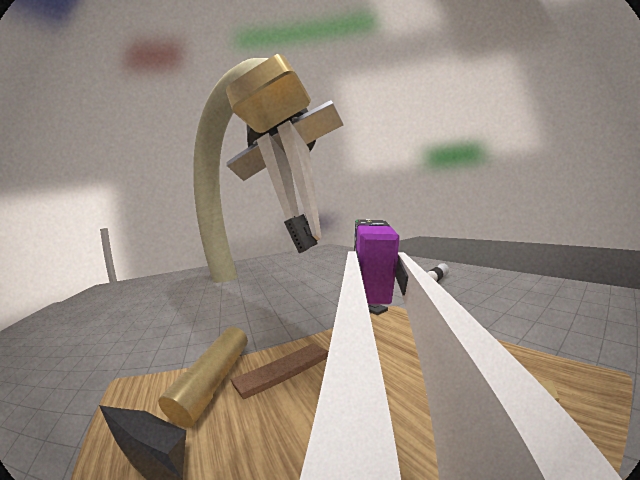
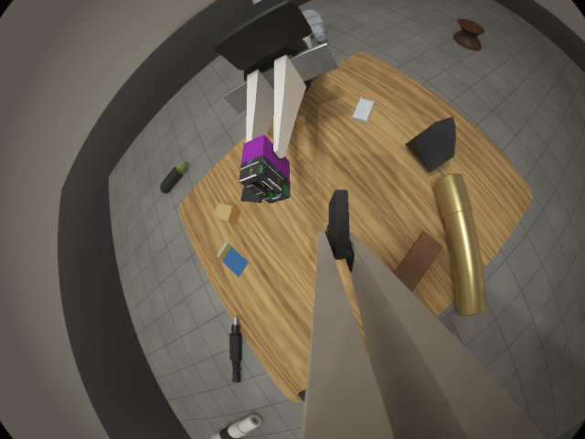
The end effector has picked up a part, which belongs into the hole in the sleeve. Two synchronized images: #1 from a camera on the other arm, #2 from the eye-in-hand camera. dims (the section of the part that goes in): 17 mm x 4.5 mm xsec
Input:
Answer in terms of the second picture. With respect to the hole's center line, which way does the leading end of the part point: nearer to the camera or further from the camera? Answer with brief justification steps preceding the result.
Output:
If it were straight, the part would be seen about 62° from end-on
It's seen about 71° from end-on
Its back end leans 71 - 62 = 9° further from the camera, so its leading end points nearer to the camera
Answer: Nearer

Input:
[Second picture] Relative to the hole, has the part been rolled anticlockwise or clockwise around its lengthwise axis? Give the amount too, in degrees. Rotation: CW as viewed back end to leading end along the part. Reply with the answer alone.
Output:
Clockwise, 27°

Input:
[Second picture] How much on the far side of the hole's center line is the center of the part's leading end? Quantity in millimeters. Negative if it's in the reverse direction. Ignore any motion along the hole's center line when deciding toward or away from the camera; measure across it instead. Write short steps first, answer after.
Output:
The second picture: leading end at x=337, y=197, hole at x=266, y=190
The first picture: leading end at x=295, y=235, hole at x=369, y=249
Let g be the gap along the axis, d the offset away from the second picture's camera, and s the offset to the right in the second picture
s ≈ 29.1 mm
In the second picture it looks 1.5 mm out along the axis: 0.86 g + 0.5 d - 0.08 s = 1.5
In the first picture it looks 18.2 mm out along the axis: 0.34 g - 0.94 d - 0.04 s = 18.2
Solving: g = 13.6 mm, d = -15.7 mm
Answer: -15.7

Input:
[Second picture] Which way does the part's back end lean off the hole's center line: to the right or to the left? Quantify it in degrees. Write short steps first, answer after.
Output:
Leading end at x=337, y=197
20 mm back along its center line: x=338, y=252
If it were straight, that would be at x=343, y=250
The difference has a component of 3.3 px to the left
At about 2.85 px/mm, that's 3.3 / 2.85 = 1.2 mm
Its back end leans asin(1.2 / 20) = 3° that way, so its leading end points to the right
Answer: Left, 3°
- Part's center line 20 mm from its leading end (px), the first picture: x=305, y=231
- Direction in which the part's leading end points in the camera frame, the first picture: [-0.20, 0.15, -0.97]
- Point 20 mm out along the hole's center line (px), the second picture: x=264, y=231
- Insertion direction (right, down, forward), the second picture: [-0.03, -0.92, 0.39]
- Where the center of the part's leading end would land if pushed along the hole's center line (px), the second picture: x=332, y=167
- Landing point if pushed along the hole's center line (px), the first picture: x=289, y=244

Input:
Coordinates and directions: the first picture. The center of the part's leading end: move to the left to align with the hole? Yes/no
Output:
No

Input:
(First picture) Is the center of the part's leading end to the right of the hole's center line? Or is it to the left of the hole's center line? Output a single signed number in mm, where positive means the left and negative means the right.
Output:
33.0
